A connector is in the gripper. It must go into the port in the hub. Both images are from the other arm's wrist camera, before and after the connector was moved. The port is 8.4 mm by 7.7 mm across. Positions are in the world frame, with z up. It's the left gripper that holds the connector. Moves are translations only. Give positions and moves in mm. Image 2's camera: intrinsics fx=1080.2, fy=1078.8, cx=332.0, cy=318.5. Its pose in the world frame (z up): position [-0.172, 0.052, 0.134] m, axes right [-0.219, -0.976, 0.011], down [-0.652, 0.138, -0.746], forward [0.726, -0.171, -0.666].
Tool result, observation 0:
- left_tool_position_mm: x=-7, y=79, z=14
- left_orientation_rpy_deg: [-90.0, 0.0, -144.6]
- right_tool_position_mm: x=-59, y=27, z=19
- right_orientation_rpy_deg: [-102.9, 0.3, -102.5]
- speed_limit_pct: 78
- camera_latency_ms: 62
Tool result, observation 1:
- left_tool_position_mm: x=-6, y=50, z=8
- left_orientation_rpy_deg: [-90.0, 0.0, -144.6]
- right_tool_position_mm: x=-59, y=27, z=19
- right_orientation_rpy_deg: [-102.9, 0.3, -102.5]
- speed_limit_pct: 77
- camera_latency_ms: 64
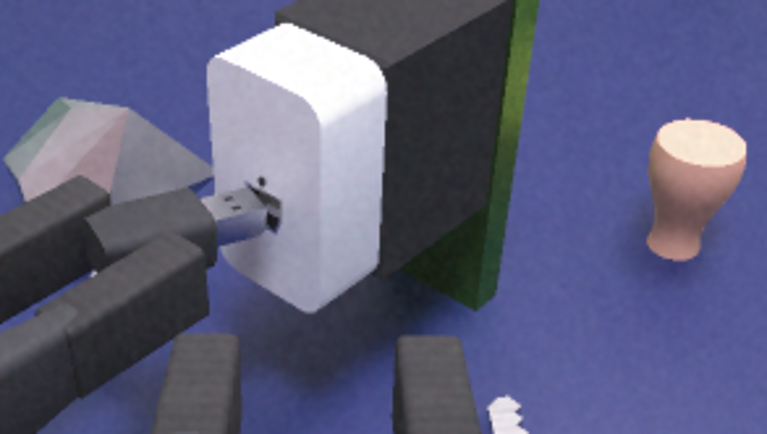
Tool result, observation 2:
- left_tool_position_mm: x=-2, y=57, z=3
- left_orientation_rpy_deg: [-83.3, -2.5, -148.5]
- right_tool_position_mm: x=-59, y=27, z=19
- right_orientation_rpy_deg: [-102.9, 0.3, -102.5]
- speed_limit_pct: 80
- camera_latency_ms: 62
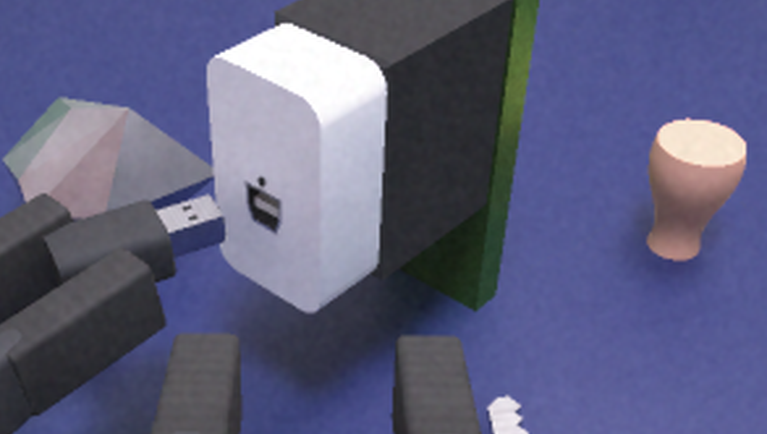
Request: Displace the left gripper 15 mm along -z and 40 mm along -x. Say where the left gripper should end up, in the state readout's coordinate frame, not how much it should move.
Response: x=-42, y=57, z=-12

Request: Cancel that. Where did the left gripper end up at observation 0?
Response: x=-7, y=79, z=14
